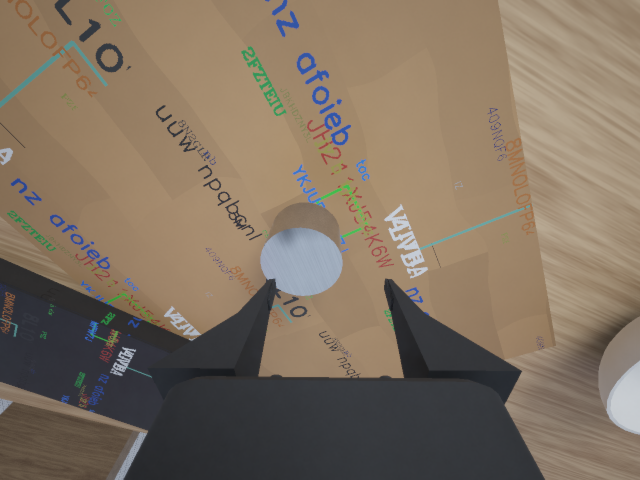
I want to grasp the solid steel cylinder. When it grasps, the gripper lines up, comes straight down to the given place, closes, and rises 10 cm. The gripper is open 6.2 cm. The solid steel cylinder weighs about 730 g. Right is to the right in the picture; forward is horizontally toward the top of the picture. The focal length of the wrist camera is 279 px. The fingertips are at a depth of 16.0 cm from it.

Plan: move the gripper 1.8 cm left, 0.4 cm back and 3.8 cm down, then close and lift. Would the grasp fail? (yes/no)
no

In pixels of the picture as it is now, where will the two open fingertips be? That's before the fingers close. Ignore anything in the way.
(259, 253) and (347, 252)

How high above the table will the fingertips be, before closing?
2.8 cm
